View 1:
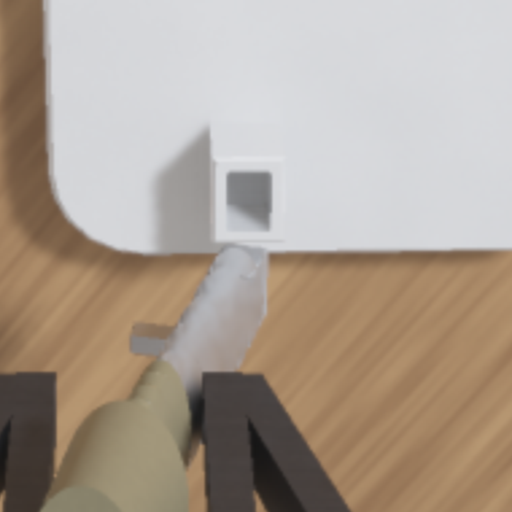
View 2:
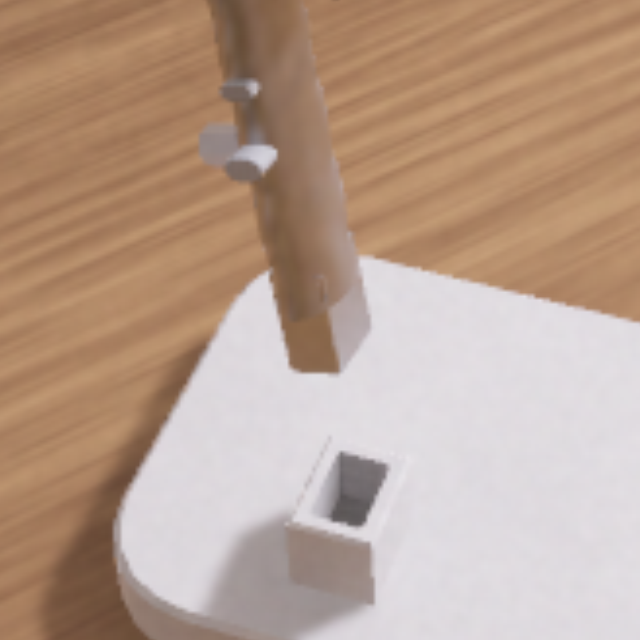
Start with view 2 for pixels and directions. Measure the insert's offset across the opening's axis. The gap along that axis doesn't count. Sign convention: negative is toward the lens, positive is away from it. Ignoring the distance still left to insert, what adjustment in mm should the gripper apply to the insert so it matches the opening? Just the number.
-1.0
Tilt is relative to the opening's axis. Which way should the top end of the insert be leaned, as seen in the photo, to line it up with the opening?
Right
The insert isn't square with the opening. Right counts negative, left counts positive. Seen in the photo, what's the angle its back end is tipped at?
9°
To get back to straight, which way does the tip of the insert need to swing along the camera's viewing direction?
Away from the camera
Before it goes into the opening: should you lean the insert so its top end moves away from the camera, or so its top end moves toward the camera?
toward
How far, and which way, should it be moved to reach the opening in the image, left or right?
1.0 mm right
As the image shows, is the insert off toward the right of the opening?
No
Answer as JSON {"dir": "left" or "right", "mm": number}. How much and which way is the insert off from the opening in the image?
{"dir": "left", "mm": 1.0}
